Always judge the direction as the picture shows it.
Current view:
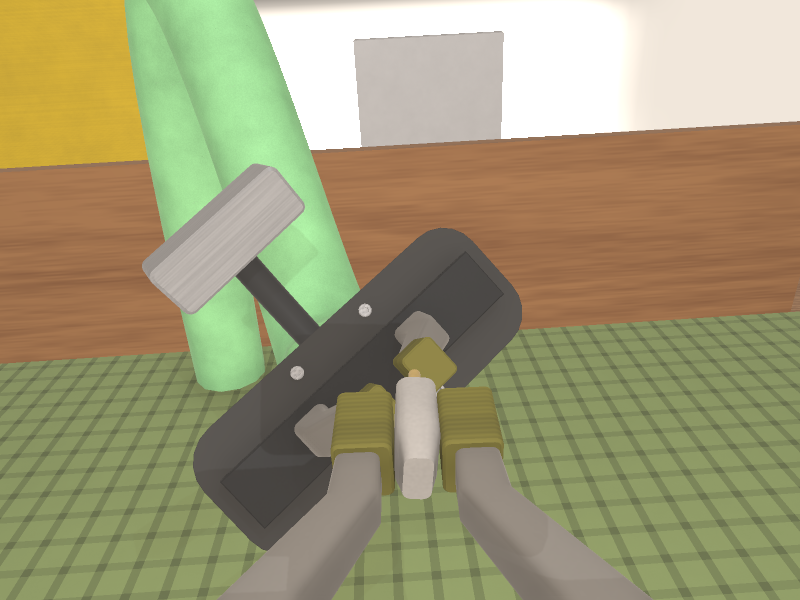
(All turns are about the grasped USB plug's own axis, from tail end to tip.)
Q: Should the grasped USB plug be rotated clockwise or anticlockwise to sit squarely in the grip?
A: anticlockwise
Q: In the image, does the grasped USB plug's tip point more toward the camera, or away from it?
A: away
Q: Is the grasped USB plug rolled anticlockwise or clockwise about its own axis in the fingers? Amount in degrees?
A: 5° clockwise
